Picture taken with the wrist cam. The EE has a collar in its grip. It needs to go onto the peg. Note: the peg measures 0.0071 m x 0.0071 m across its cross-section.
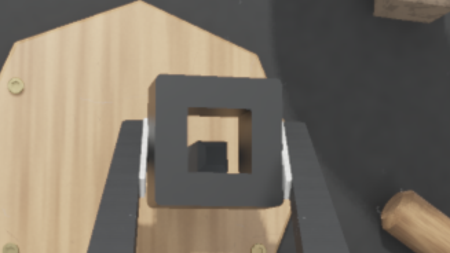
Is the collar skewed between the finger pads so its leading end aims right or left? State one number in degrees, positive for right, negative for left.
-10.6

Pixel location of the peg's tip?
x=214, y=155

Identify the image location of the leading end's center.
x=208, y=147

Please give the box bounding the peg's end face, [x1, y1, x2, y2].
[205, 146, 223, 165]

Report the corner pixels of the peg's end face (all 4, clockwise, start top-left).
x=205, y=146, x=223, y=146, x=223, y=165, x=205, y=164

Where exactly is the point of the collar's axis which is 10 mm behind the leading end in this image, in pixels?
x=218, y=141

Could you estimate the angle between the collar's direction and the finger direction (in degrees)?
46.3 degrees

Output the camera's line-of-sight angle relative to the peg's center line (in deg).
15.1 degrees

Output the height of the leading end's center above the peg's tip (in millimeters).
9.0 mm

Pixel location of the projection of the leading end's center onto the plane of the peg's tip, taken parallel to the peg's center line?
x=199, y=152
